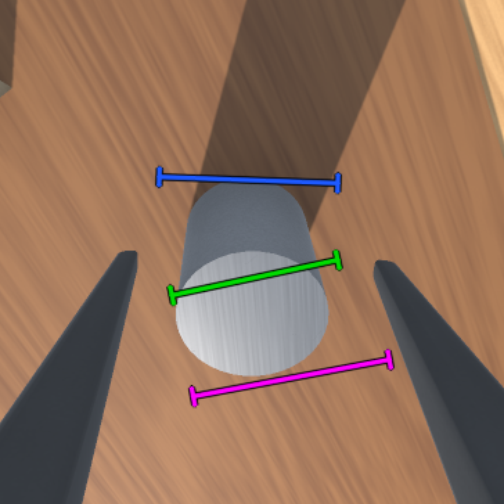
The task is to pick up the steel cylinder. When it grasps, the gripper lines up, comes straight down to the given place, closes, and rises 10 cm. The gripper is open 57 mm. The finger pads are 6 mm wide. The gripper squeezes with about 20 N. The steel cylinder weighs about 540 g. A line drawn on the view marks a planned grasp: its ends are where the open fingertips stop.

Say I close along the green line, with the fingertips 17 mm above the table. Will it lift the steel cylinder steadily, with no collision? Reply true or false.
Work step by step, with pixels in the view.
Open fingertips: (171, 295) and (337, 259)
Way in: clear.
The fingers overlap it by 31 mm from their tips.
Width at the pads: 41 mm
Once gripped, the pads press on it about 15° from head-on.
Weight: about 540 g
Center of mass: (248, 269), 8 mm horizontally from the middle of where it's gripped
The pads can hold that.
Answer: true
